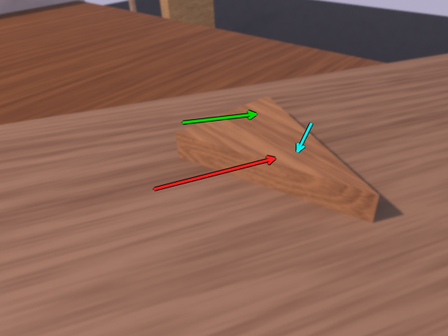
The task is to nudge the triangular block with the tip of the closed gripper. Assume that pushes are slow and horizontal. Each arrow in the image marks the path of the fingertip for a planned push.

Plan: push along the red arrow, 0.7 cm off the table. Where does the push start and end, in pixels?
From (154, 189) to (274, 158)

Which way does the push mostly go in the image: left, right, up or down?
right

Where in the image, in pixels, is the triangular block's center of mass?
(265, 146)

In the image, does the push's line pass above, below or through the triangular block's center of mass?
Below it

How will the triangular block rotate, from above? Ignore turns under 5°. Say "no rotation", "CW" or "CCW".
CCW
